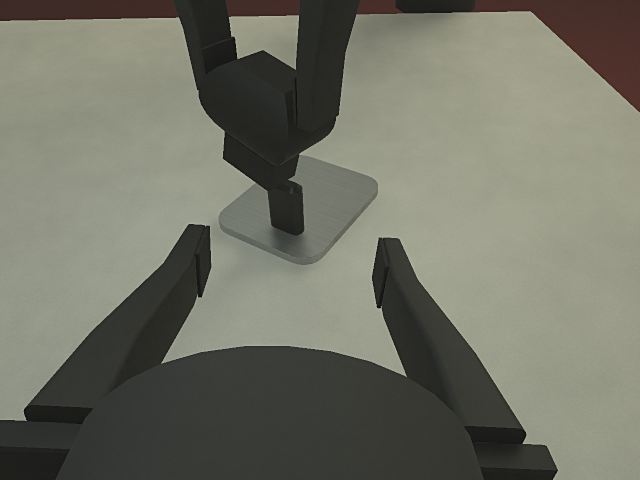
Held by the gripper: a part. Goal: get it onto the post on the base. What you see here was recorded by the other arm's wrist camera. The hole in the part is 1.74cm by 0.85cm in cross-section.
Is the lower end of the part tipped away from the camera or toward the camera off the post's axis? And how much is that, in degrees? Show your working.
If it were straight, the part would be seen about 57° from end-on
It's seen about 51° from end-on
Its rear end leans 57 - 51 = 6° toward the camera, so its lower end points away from the camera
So: away, 6°
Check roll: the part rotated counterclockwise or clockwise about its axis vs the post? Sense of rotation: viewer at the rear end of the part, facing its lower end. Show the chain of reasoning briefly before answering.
Across its lower end, its midline runs from x=236, y=150 to x=282, y=183
Matched to the post, that would run from x=234, y=151 to x=284, y=182
So it's rolled about 6° clockwise
So: clockwise
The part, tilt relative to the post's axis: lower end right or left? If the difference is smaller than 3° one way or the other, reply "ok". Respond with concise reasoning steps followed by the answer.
Lower end at x=259, y=166
30 mm back along its center line: x=268, y=99
If it were straight, that would be at x=250, y=93
The difference has a component of 17.8 px right
At about 2.9 px/mm, that's 17.8 / 2.9 = 6.1 mm
Its rear end leans asin(6.1 / 30) = 12° that way, so its lower end points left
So: left
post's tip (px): x=284, y=181
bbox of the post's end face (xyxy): [271, 175, 297, 187]
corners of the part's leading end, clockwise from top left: x=221, y=158, x=250, y=143, x=296, y=175, x=268, y=192
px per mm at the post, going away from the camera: 1.4
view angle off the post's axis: 55°
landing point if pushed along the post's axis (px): x=260, y=182
